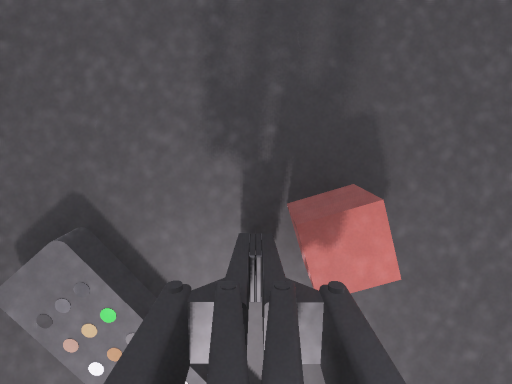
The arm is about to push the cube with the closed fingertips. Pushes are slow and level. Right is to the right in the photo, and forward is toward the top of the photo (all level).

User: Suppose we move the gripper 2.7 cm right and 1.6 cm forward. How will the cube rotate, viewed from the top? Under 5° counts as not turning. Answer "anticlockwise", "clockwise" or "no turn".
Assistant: clockwise

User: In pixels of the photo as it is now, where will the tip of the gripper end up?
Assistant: (314, 220)

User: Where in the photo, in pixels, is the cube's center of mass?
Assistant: (337, 237)

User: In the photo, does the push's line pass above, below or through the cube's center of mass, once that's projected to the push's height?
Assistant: Above it
